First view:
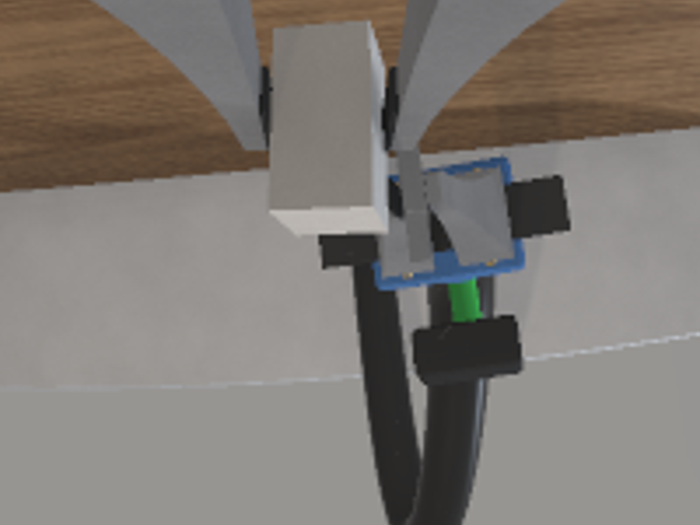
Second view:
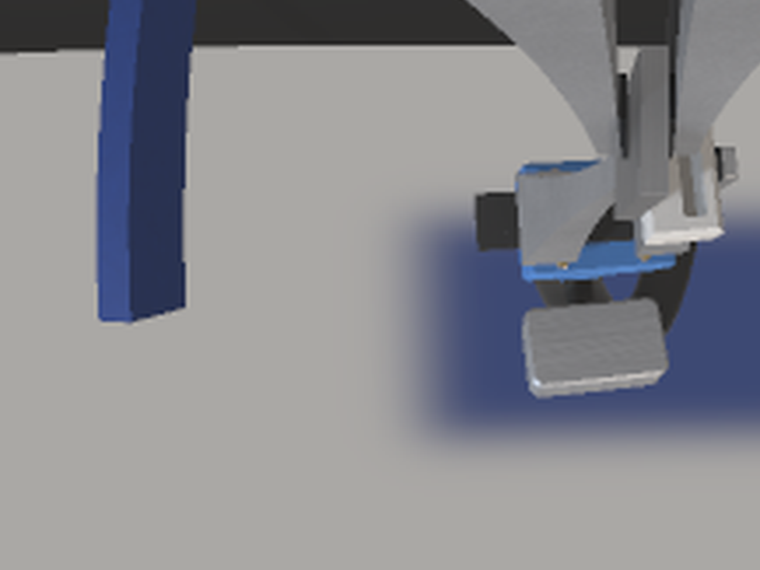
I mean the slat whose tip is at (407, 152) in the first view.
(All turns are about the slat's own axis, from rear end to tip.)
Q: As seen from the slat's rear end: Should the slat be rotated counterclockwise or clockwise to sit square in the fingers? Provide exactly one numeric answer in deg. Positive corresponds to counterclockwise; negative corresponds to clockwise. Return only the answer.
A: 0
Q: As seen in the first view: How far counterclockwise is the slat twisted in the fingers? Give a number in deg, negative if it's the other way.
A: 0
